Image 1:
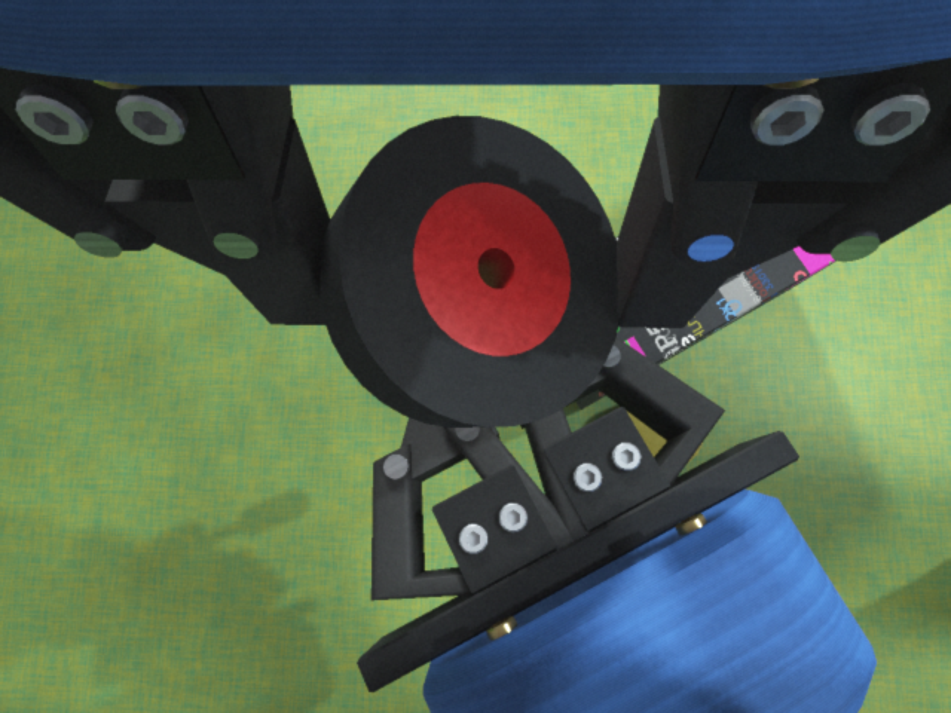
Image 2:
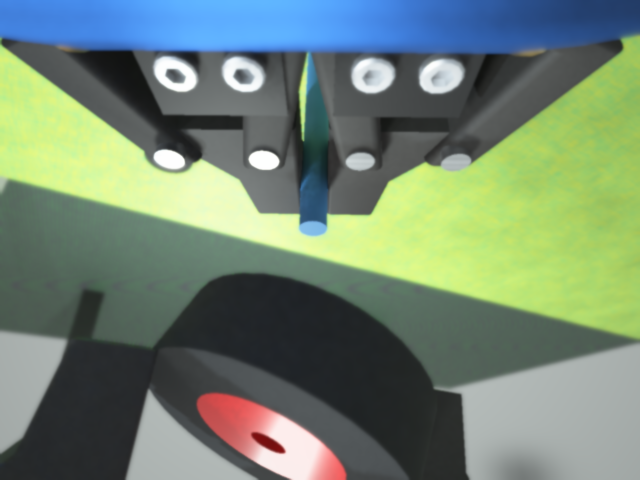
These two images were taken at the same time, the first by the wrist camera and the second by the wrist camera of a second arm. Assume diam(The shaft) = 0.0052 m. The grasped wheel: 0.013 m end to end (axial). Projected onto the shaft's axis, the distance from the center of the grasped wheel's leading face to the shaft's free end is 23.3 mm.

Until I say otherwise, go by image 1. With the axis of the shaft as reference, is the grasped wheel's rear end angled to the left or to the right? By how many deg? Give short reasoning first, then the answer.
Leading end at (455, 289)
10 mm back along its center line: (485, 274)
If it were straight, that would be at (451, 267)
The difference has a component of 33.4 px to the right
At about 7.46 px/mm, that's 33.4 / 7.46 = 4.5 mm
Its rear end leans asin(4.5 / 10) = 27° that way, so its leading end points to the left
Answer: right, 27°
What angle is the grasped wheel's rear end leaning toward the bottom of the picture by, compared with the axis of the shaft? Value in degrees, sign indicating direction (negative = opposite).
3
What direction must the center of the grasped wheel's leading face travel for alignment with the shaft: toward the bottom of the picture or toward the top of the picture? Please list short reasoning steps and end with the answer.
Leading end at (455, 289), shaft at (468, 341)
Gap along the axis ≈ 23.3 mm
Pushed straight on, it lands at (462, 326)
Its miss has a component of 15.5 px toward the top of the picture
Scale that way ≈ 5.25 px/mm
Offset = 15.5 / 5.25 = 3.0 mm
Answer: down
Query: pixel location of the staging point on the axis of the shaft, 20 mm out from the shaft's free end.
(464, 314)
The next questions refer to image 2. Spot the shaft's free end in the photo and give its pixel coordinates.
(312, 229)
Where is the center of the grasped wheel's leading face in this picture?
(307, 363)
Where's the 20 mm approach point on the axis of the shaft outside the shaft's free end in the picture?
(309, 336)
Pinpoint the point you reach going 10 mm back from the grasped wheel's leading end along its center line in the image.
(279, 420)
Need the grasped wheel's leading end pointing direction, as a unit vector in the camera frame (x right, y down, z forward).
[0.39, -0.63, 0.67]
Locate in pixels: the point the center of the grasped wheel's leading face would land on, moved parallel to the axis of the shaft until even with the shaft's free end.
(311, 237)
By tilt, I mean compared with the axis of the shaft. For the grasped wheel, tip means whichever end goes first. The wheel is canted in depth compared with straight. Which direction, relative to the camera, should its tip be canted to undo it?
Toward the camera
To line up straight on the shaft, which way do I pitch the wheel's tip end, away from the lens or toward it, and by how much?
Toward the lens, 15°
